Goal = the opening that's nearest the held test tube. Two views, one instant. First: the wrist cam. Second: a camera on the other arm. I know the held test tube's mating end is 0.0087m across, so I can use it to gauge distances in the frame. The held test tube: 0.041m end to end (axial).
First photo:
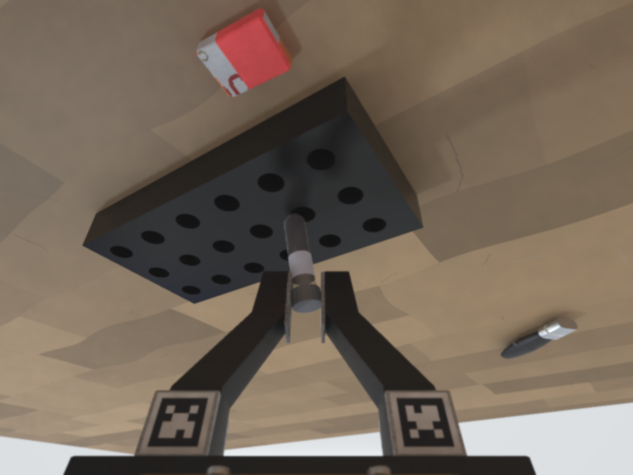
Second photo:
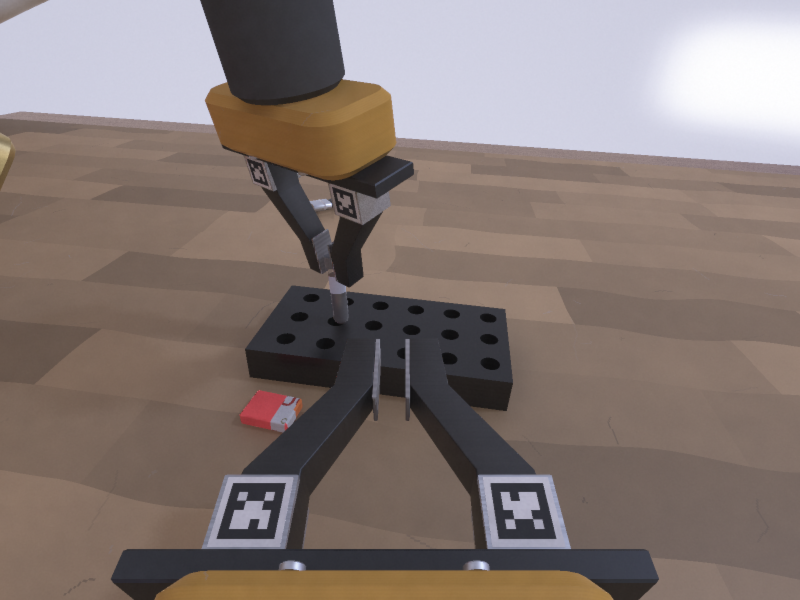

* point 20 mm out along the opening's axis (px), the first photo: (302, 255)
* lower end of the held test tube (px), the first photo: (293, 216)
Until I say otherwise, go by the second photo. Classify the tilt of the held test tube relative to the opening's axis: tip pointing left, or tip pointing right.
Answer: right
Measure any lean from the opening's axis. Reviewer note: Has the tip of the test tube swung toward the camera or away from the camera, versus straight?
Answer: The tip has swung 8° toward the camera.
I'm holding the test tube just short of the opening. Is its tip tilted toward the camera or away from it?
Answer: Toward the camera.
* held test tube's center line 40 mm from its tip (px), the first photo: (307, 305)
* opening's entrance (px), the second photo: (336, 321)
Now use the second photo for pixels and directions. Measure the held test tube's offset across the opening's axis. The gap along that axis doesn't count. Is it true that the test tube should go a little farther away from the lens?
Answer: Yes
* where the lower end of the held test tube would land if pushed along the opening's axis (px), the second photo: (342, 323)
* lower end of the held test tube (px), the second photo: (342, 323)
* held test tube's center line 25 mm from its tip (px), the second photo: (337, 282)
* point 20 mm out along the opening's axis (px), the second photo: (335, 291)
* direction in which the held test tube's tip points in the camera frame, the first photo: [-0.16, -0.82, 0.55]
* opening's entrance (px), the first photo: (303, 214)
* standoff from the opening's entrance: 0 mm
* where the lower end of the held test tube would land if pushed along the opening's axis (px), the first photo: (293, 215)
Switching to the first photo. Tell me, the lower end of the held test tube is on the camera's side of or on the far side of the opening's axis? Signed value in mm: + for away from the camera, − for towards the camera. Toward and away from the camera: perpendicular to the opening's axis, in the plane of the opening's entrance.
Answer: 1
